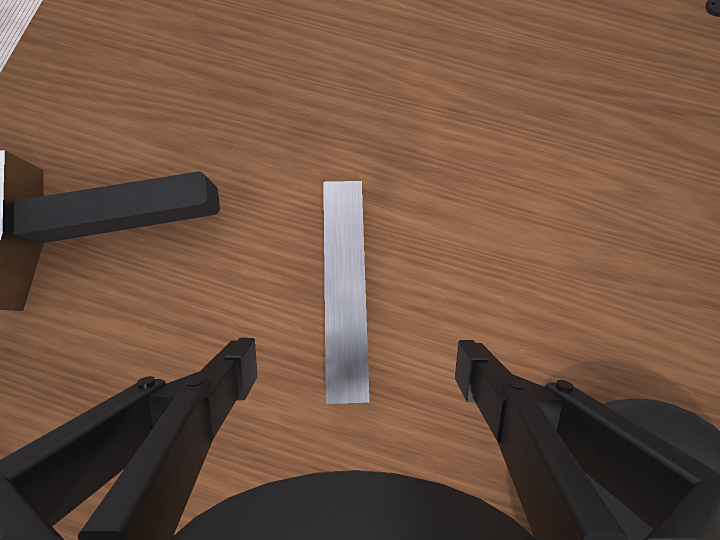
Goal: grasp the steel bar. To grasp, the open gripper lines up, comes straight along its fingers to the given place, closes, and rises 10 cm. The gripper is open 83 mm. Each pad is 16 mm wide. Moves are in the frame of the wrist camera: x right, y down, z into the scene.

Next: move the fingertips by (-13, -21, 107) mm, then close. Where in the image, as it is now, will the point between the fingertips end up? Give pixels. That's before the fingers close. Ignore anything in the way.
(341, 291)

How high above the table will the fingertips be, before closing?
22 mm

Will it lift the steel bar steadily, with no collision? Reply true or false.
false

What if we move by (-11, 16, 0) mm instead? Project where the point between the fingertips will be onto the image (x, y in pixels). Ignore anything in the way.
(330, 396)

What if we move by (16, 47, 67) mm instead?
(382, 404)

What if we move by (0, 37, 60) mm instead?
(357, 392)

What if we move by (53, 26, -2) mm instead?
(487, 423)
